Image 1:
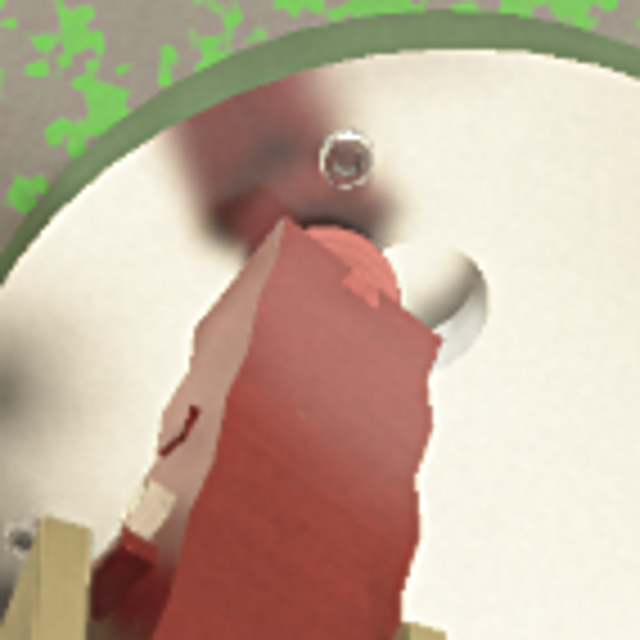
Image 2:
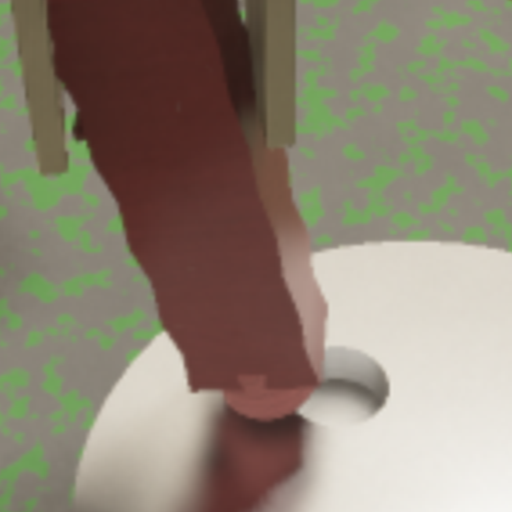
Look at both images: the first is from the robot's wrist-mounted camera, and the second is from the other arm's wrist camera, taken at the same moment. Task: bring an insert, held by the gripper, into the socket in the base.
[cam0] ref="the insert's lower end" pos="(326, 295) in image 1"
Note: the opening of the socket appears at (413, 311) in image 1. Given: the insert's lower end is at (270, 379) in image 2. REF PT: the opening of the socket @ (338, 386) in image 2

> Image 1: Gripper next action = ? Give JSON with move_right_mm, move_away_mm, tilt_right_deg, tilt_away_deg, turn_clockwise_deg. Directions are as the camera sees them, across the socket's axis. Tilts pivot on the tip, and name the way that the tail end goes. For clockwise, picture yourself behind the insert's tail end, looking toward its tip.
{"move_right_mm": 7.3, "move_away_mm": 5.3, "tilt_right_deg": 10, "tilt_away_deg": 5, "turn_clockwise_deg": 0}
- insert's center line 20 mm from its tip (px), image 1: (297, 411)
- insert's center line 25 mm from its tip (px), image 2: (228, 259)
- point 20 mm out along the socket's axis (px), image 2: (342, 284)
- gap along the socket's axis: 2.9 mm
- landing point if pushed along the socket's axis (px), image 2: (270, 393)
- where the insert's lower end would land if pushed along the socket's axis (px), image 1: (324, 278)
